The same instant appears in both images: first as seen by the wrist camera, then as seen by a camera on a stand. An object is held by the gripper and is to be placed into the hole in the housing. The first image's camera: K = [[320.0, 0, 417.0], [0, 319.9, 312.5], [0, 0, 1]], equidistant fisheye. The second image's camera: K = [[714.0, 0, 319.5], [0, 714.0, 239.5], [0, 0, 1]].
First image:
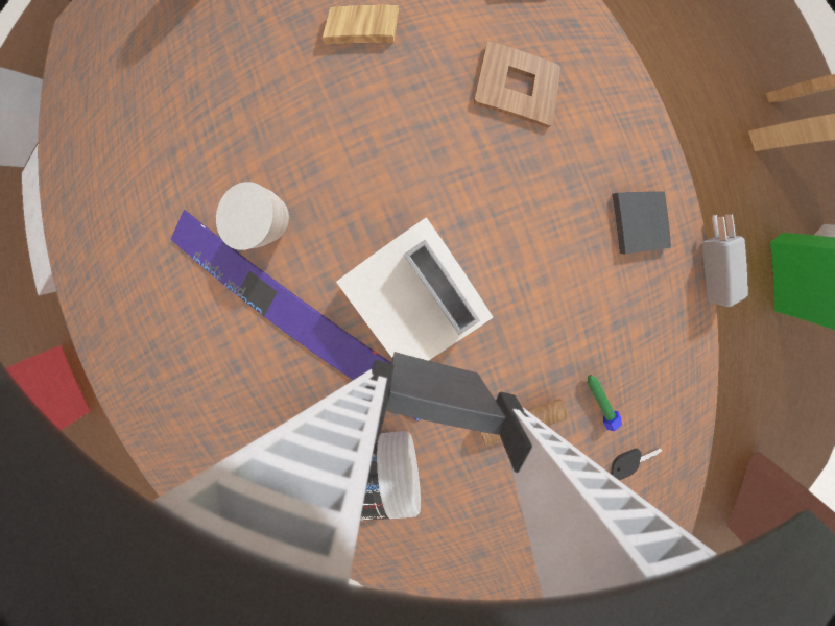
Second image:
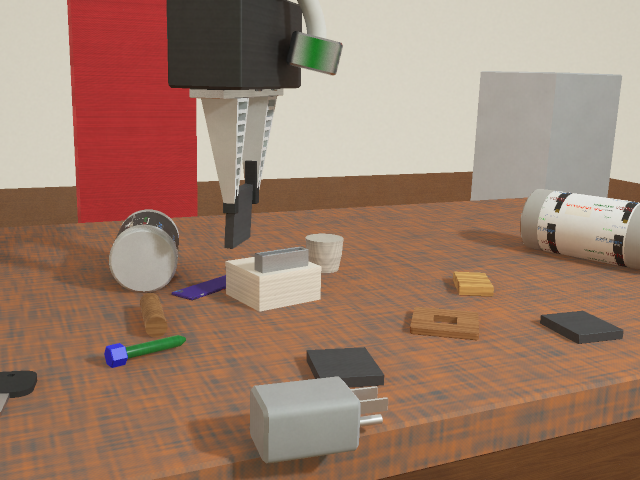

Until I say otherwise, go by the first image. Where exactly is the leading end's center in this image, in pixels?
(434, 369)
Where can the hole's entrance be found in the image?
(442, 288)
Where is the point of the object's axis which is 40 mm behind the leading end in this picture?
(446, 412)
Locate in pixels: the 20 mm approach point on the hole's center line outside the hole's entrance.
(447, 296)
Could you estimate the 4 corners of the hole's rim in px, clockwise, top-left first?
(409, 255), (424, 245), (474, 320), (460, 329)
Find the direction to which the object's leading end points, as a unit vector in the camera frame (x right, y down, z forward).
[-0.04, -0.16, 0.99]
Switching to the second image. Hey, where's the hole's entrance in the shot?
(282, 251)
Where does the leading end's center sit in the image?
(237, 242)
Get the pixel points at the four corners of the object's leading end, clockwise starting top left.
(224, 247), (242, 236), (250, 237), (232, 249)
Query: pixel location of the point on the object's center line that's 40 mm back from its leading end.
(240, 190)
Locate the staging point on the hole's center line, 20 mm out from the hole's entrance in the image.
(282, 225)
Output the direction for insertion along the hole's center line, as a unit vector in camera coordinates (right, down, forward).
[-0.03, 0.97, 0.23]
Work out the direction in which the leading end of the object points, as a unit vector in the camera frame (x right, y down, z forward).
[-0.08, 0.96, 0.26]
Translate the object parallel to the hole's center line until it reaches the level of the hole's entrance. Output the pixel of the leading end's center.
(237, 249)
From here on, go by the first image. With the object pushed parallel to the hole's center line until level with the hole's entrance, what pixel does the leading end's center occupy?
(433, 365)
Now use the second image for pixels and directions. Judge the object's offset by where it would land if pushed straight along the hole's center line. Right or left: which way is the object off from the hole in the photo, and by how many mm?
Left, 33 mm
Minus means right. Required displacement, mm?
-33 mm
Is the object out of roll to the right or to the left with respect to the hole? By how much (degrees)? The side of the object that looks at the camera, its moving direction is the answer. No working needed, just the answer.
right, 39 deg
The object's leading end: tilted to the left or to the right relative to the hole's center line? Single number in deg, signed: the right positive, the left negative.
-3
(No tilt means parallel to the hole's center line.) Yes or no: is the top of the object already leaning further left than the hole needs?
no
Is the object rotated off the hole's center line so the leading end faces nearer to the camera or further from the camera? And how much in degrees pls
further, 2 deg
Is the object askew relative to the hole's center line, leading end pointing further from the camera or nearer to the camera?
further
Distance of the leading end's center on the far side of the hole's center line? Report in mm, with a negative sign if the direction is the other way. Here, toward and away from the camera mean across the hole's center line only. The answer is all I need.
+5
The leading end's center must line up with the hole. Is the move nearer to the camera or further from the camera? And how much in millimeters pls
nearer, 5 mm
